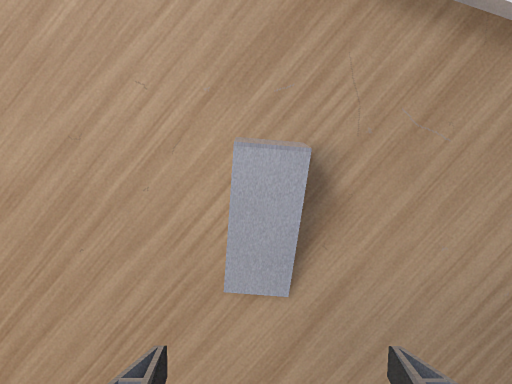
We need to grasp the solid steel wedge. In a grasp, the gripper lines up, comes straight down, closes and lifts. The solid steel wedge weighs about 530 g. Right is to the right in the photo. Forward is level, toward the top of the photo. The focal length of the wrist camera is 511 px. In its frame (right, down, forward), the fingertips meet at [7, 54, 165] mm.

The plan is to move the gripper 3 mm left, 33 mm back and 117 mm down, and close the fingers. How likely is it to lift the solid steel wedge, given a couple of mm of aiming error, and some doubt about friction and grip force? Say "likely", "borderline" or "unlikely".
unlikely

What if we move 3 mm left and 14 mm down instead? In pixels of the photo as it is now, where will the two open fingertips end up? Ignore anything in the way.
[165, 341] and [368, 341]

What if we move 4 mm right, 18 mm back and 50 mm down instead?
[197, 342] and [364, 343]

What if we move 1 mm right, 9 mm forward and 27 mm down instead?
[180, 301] and [371, 302]

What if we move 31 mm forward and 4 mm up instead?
[162, 272] and [395, 273]

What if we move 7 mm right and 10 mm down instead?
[193, 346] and [401, 347]

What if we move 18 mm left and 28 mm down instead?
[130, 324] and [320, 325]
